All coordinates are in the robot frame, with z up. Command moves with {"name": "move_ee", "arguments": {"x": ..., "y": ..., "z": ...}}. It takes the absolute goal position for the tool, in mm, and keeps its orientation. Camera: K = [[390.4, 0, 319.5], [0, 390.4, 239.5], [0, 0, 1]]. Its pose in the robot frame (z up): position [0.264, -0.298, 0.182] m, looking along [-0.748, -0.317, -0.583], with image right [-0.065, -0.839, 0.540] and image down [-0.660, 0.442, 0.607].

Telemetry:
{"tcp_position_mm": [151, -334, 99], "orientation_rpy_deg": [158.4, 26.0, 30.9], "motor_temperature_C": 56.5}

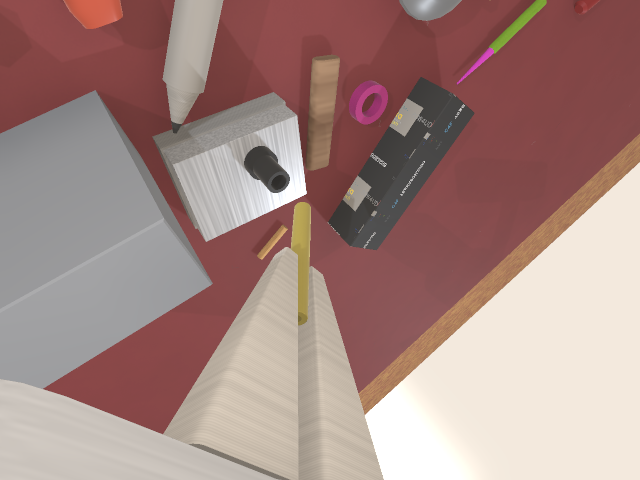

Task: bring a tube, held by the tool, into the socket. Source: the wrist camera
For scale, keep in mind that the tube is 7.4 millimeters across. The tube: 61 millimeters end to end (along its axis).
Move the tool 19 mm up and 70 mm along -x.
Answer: {"name": "move_ee", "arguments": {"x": 81, "y": -334, "z": 118}}
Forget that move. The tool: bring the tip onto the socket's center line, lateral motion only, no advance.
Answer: {"name": "move_ee", "arguments": {"x": 151, "y": -334, "z": 99}}
